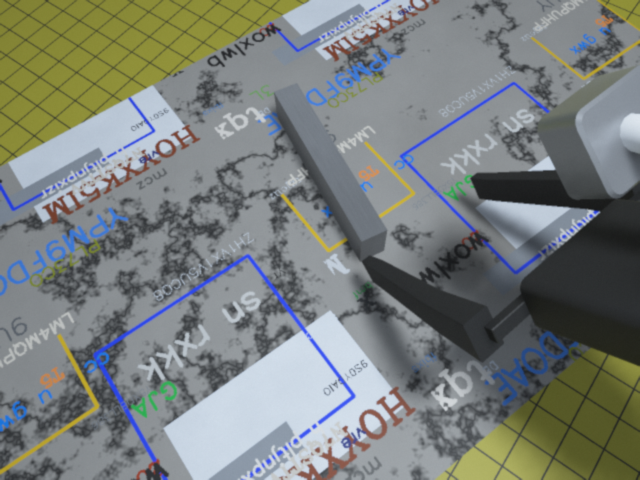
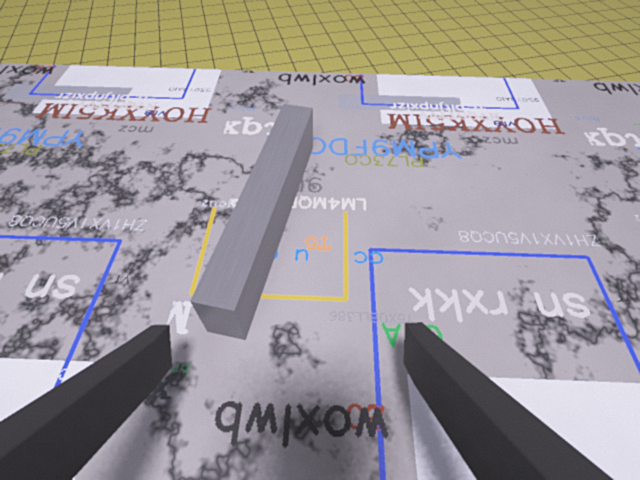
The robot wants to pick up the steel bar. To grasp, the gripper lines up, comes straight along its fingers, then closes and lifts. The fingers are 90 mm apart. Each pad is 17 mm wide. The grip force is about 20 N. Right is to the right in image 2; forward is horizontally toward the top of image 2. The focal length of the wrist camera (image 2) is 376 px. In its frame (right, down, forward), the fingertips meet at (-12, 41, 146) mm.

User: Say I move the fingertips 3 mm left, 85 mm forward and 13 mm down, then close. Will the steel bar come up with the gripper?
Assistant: Yes

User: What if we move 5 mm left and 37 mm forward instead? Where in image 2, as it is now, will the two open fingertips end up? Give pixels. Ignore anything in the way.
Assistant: (179, 264) and (381, 263)

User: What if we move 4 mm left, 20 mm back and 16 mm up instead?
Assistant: (126, 388) and (408, 384)
